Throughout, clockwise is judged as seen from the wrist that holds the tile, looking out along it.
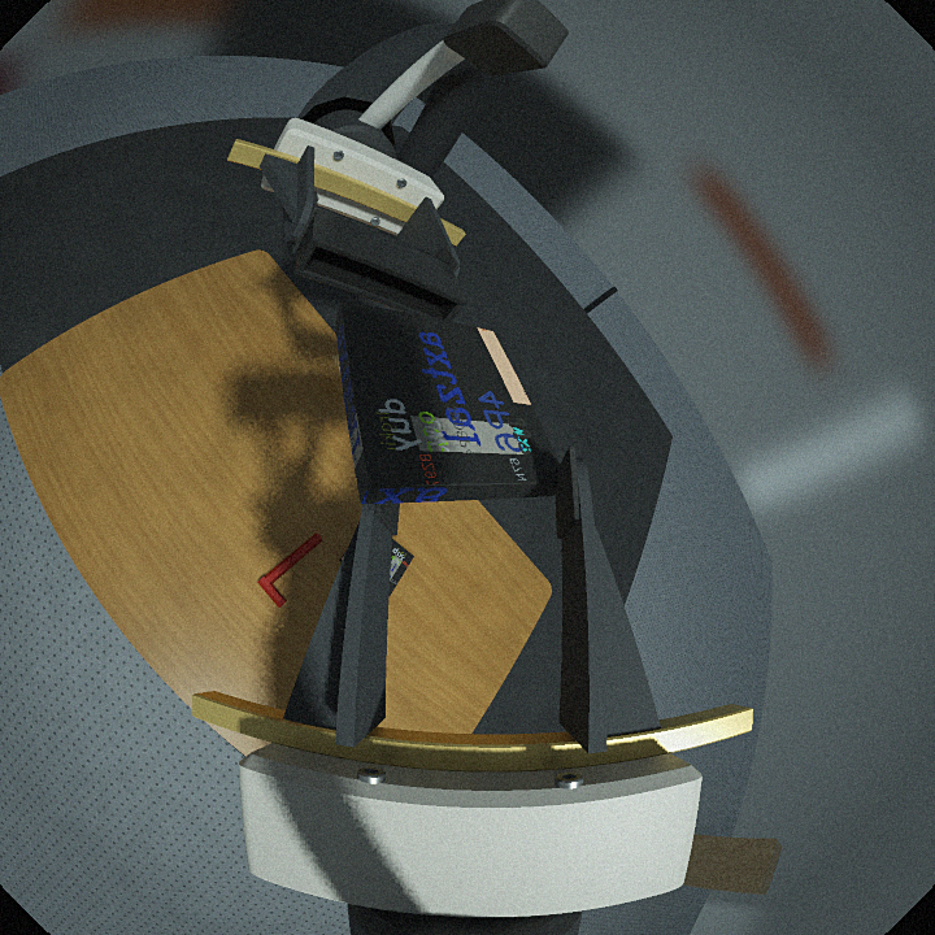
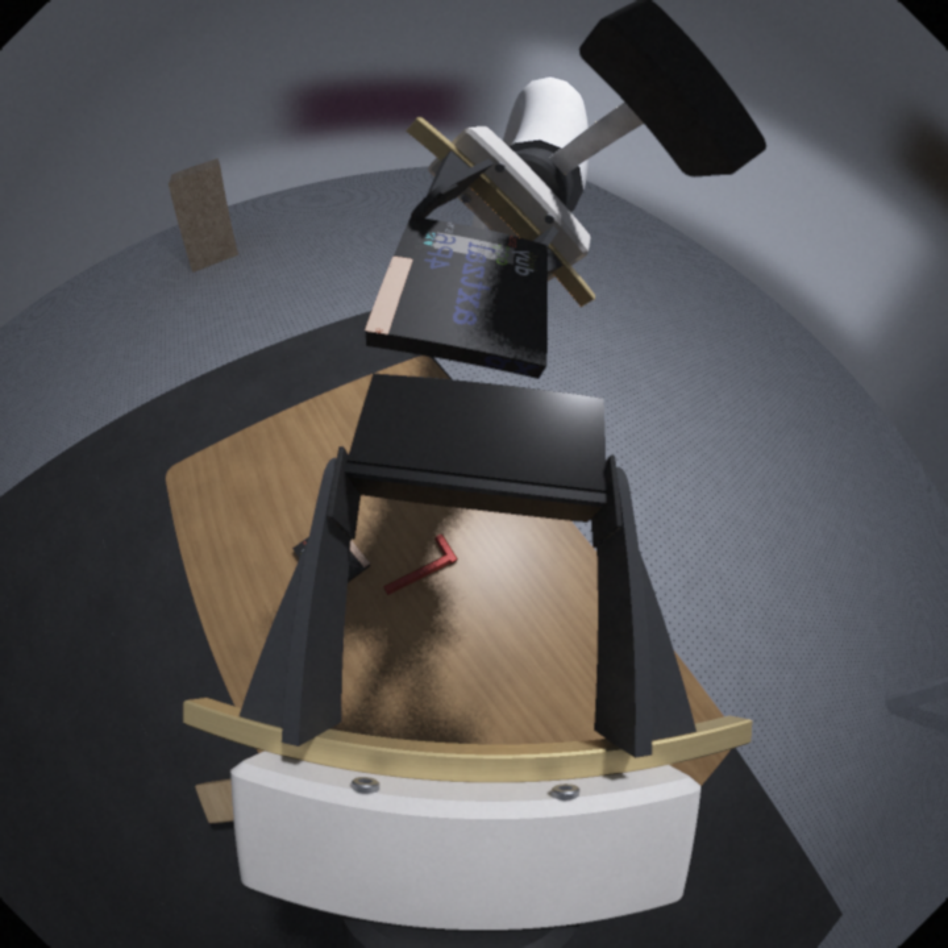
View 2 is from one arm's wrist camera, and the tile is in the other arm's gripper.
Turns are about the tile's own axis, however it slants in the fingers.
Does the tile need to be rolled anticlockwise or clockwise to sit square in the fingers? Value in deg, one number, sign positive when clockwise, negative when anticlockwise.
-29

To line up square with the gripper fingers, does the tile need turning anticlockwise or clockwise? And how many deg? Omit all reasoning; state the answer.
29° anticlockwise
